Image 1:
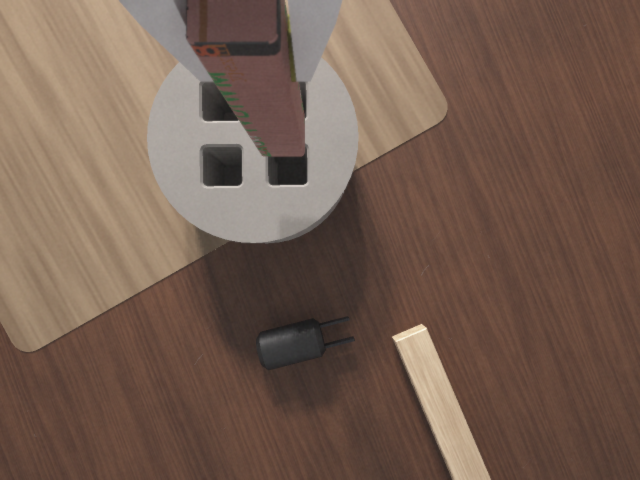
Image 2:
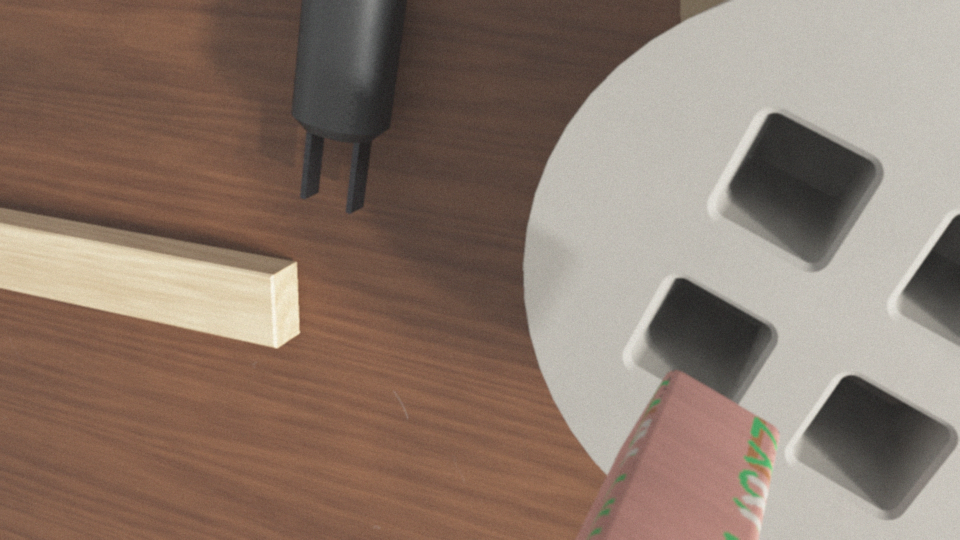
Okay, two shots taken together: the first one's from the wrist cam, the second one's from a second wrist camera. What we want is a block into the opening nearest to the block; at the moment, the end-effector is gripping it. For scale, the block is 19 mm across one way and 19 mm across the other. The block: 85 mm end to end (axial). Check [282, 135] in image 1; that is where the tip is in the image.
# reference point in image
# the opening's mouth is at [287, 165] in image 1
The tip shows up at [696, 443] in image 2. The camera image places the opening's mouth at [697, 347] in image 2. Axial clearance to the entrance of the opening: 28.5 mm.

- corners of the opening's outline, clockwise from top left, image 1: [267, 145], [306, 145], [307, 184], [268, 185]
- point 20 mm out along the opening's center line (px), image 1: [283, 155]
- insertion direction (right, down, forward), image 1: [0.00, 0.01, 1.00]
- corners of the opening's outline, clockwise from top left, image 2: [673, 274], [776, 332], [720, 418], [624, 361]
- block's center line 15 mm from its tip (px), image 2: [679, 492]
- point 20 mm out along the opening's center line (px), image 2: [672, 394]
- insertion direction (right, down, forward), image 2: [0.39, -0.32, 0.87]
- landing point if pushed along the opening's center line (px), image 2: [730, 370]
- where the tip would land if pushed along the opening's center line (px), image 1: [288, 151]
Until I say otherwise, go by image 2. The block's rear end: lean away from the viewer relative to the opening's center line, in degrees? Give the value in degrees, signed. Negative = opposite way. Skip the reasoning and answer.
-1.2
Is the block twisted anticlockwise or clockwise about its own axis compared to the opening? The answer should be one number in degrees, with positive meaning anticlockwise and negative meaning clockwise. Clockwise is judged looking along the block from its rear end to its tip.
-0.9
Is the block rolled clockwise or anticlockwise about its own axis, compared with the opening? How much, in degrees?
0.9 degrees clockwise
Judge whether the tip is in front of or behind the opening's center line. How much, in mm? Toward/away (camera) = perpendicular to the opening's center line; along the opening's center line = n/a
1 mm behind
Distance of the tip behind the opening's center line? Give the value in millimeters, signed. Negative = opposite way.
1
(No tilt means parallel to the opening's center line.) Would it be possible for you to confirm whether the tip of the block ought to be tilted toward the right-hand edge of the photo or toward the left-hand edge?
It ought to be tilted toward the right-hand edge.
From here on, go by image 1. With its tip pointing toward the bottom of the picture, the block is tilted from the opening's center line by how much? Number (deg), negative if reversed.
2.1
